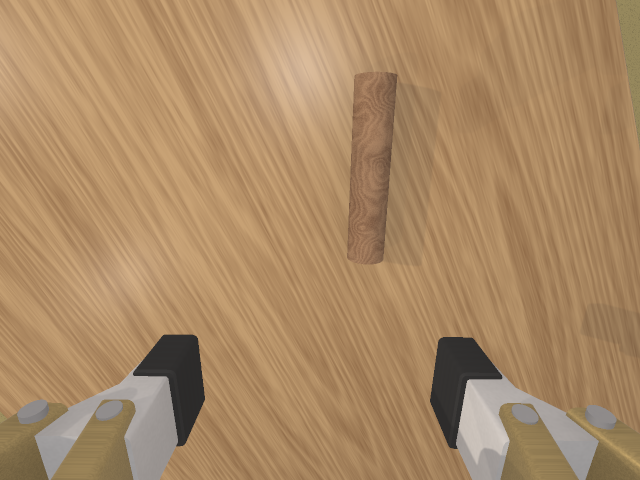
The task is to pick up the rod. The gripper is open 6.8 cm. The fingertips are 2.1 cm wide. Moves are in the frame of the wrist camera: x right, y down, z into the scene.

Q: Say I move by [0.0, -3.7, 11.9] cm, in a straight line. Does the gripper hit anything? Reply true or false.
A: true

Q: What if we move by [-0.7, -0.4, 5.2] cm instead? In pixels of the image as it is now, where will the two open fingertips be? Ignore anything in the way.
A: [227, 314] and [377, 315]

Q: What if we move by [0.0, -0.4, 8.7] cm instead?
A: [258, 299] and [379, 300]

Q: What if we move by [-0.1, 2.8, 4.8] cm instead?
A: [239, 389] and [392, 391]

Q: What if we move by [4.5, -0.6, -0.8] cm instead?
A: [359, 357] and [610, 360]

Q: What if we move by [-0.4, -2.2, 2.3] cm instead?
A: [213, 282] and [399, 284]

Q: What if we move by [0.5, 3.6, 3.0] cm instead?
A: [243, 431] and [419, 433]

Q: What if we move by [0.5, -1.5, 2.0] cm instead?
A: [238, 304] and [428, 306]
